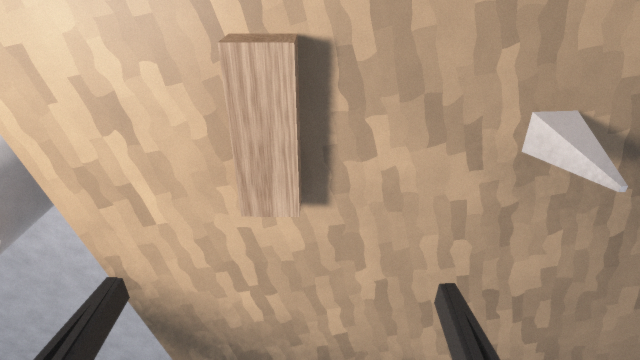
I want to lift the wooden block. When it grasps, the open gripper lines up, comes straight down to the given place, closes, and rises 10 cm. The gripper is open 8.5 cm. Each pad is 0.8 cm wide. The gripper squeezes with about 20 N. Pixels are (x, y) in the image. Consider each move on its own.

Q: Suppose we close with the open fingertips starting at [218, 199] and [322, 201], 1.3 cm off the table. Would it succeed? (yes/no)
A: yes

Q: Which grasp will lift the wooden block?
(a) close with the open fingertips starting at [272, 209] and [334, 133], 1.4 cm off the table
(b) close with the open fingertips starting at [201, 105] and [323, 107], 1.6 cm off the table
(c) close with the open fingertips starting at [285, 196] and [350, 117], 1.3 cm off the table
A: (b)

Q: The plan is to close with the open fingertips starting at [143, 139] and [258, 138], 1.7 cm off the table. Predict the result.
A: A finger hits the wooden block on the way in.

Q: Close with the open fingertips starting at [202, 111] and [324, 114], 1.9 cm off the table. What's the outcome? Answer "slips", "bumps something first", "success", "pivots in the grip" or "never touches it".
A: success

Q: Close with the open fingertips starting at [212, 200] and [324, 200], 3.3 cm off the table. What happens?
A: The fingers miss it, and close on air.

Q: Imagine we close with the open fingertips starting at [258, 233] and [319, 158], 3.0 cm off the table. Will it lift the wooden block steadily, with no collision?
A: No.

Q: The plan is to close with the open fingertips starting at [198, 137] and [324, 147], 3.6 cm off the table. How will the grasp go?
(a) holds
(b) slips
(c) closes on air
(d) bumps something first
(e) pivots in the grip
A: c
